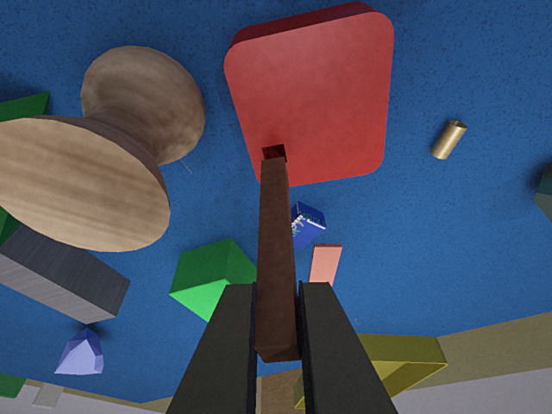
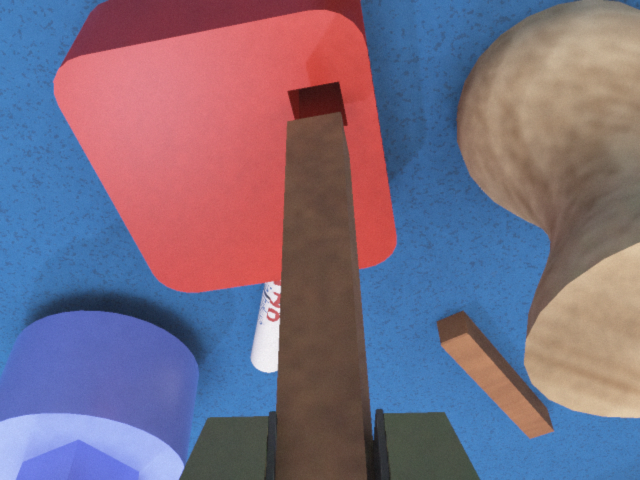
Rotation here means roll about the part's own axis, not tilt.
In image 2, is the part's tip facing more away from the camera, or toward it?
Away
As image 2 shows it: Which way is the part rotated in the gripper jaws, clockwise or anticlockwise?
Anticlockwise
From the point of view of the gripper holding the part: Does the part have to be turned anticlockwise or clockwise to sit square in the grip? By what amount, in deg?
10° clockwise
